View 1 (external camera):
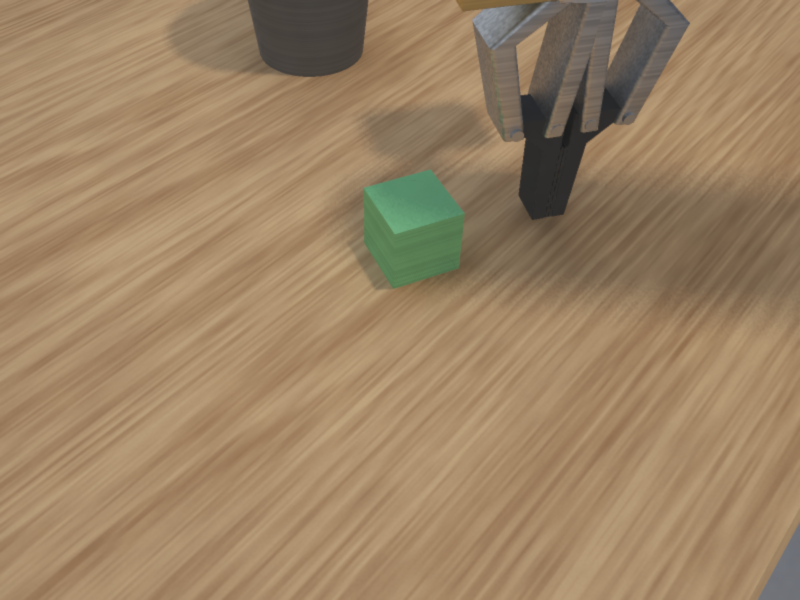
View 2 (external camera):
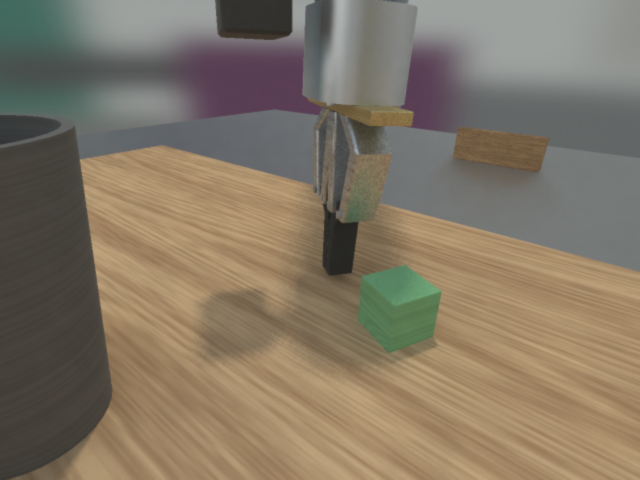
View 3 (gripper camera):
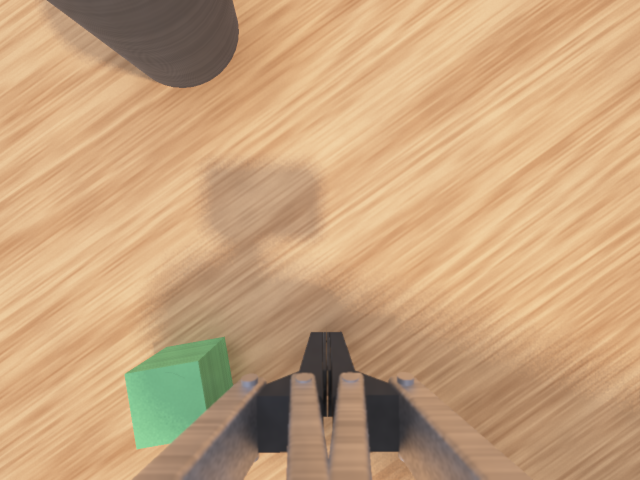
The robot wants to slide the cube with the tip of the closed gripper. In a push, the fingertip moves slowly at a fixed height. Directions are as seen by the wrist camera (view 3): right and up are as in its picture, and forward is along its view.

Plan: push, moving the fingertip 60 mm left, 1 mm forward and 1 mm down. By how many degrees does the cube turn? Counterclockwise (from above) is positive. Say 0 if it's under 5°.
33

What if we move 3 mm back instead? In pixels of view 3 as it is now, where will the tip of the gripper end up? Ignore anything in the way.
(326, 352)

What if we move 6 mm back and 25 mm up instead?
(326, 295)
